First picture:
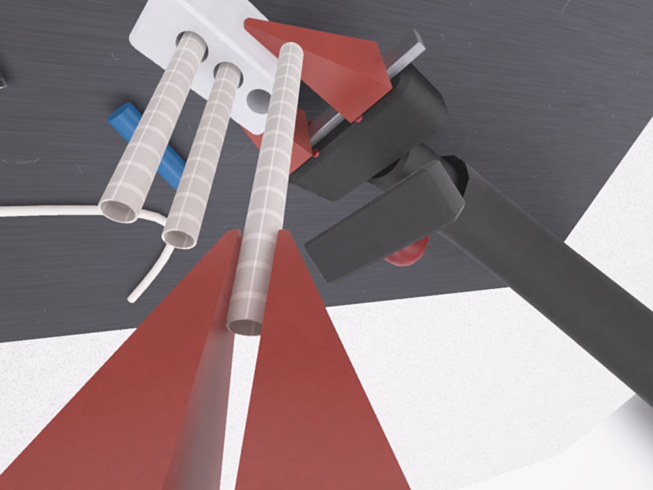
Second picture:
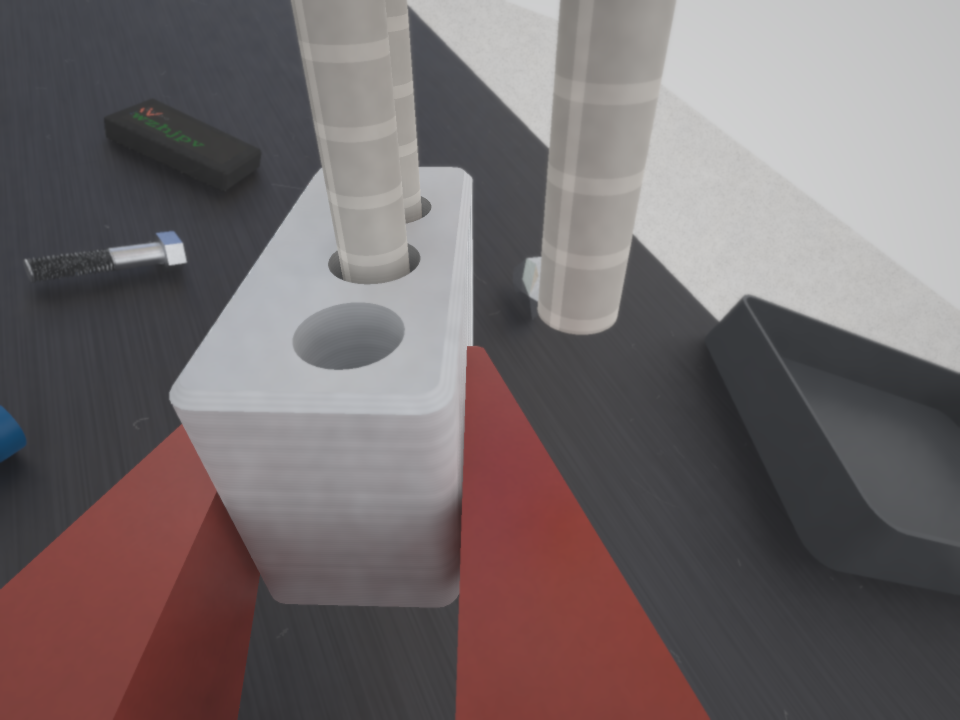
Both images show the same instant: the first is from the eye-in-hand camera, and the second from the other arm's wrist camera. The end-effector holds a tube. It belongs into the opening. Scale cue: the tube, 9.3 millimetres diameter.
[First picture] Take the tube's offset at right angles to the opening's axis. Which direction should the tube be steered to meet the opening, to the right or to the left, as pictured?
It should be steered to the left.
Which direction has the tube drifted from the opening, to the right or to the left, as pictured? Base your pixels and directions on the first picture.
It has drifted to the right.
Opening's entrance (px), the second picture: [349, 333]
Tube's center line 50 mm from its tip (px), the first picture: [279, 132]
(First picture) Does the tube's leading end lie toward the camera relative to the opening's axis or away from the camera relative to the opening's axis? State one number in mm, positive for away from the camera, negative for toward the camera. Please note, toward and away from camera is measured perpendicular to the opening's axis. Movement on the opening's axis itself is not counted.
-25
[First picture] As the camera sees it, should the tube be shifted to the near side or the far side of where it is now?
the far side
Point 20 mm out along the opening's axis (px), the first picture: [255, 129]
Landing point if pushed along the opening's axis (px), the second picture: [576, 315]
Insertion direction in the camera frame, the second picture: [-0.01, 0.76, 0.65]
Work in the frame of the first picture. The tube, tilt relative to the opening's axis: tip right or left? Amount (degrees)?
Right, 1 deg
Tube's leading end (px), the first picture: [291, 54]
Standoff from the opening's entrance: 1 mm
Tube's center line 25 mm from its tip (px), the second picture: [607, 76]
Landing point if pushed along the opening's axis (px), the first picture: [291, 53]
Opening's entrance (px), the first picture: [260, 102]
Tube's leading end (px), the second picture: [577, 310]
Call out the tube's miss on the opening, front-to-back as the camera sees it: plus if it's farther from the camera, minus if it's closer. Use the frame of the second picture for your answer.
+3 mm
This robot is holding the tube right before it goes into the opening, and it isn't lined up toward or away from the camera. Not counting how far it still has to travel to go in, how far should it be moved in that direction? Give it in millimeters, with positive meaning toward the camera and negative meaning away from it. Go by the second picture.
+3 mm
